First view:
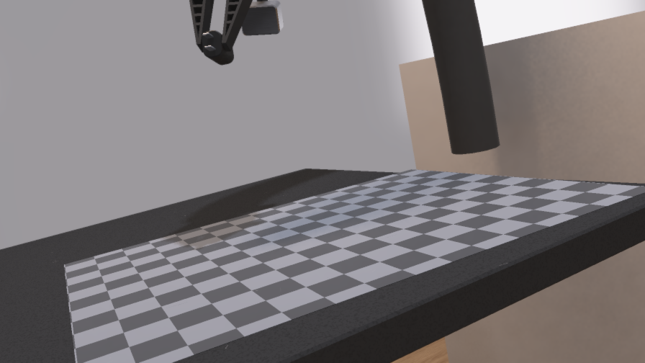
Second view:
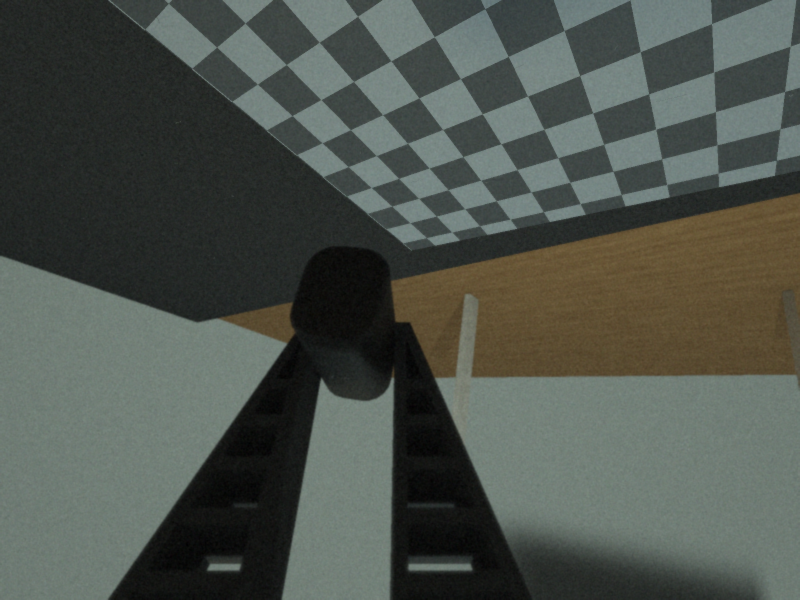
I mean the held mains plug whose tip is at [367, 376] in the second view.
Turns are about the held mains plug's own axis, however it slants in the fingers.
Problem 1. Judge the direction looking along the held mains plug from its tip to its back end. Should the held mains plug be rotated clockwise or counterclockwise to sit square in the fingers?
clockwise
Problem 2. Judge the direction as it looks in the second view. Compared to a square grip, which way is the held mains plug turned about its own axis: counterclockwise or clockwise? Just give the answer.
clockwise
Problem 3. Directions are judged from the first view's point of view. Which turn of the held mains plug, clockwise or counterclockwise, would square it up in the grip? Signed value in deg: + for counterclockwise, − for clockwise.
-9
